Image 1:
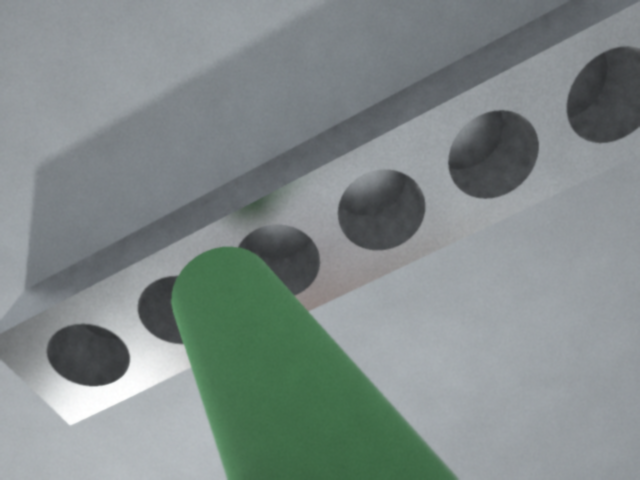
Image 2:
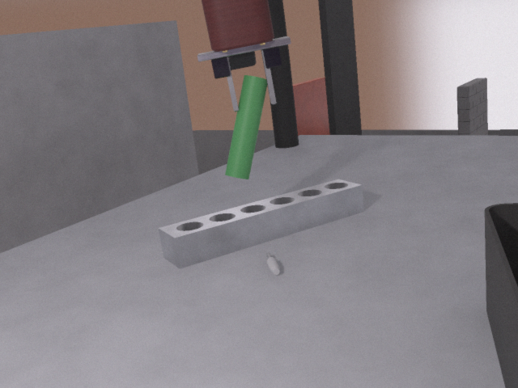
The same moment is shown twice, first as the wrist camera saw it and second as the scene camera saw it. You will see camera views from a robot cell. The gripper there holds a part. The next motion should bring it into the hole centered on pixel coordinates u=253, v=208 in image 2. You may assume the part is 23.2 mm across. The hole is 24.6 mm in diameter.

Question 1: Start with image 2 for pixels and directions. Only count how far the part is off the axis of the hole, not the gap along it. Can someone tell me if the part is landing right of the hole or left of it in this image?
It's landing left of it.
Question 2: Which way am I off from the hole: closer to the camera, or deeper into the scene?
Deeper into the scene.
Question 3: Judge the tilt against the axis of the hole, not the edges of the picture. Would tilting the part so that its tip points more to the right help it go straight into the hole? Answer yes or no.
yes
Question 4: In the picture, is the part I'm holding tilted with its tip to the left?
Yes
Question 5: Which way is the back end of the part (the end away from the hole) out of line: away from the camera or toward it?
Away from the camera
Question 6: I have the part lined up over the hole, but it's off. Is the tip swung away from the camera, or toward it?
Toward the camera.
